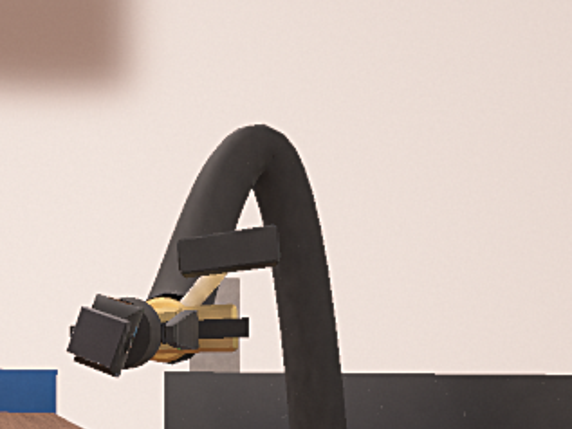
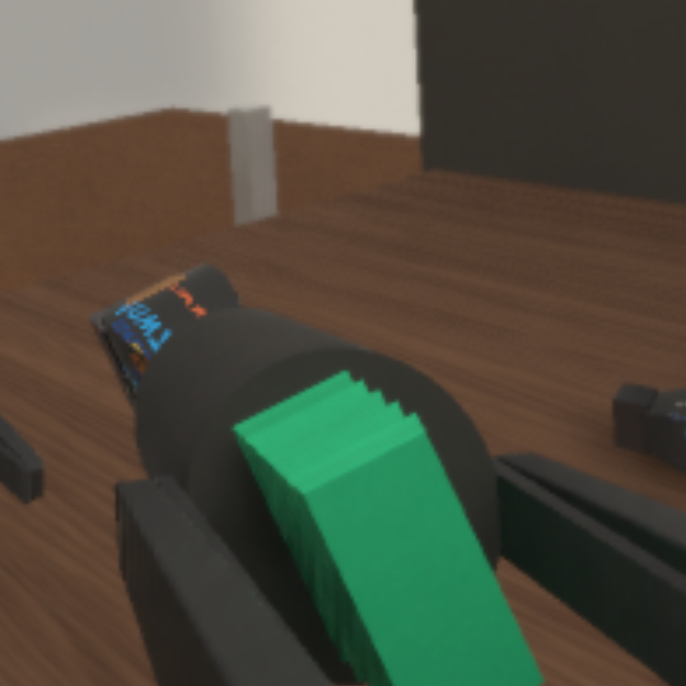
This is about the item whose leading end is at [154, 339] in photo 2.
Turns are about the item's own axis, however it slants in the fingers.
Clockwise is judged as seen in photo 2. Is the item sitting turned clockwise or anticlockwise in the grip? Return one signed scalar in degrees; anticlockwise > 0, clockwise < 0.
22.1
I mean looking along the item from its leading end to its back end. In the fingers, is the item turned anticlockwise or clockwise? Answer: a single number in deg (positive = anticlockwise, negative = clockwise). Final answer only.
-22.1
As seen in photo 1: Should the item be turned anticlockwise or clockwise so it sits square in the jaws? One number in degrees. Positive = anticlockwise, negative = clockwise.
22.1
